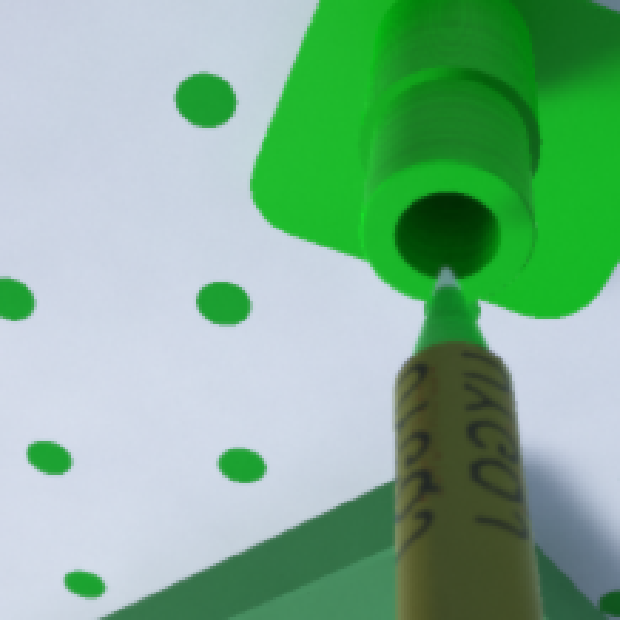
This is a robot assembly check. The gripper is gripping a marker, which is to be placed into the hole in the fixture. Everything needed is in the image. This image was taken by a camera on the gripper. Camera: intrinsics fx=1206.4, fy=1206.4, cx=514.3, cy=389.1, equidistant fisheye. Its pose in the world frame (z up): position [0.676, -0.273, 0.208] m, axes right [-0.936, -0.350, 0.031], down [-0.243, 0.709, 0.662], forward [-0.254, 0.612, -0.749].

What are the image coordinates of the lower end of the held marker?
(446, 272)

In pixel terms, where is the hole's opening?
(447, 236)

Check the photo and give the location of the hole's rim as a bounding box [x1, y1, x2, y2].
[394, 191, 500, 279]

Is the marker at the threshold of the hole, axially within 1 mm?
No

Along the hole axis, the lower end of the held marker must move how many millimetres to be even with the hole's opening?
9.2 mm

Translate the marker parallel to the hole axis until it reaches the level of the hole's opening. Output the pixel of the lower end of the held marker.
(446, 234)

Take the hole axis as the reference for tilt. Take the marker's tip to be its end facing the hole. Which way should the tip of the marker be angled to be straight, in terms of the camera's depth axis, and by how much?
Toward the camera, 3°

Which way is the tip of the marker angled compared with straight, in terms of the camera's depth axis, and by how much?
Away from the camera, 3°

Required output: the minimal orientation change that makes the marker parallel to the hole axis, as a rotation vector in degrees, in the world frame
[-4, 2, 0]

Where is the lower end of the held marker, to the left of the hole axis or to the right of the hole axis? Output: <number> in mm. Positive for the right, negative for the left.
-0.1

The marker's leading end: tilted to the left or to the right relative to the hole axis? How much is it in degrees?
3 deg left

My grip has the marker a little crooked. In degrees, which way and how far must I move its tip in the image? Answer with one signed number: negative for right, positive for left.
-3°

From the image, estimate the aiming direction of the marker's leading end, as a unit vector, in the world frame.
[0.03, 0.06, -1.00]

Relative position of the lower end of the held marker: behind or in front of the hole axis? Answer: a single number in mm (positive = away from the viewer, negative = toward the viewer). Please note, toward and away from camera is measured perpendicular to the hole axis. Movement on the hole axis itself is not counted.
-0.3

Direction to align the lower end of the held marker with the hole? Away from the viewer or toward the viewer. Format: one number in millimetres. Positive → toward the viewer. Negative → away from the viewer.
-0.3

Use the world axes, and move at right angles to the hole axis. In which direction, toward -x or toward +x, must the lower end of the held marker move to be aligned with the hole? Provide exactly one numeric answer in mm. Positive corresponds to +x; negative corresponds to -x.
-0.2
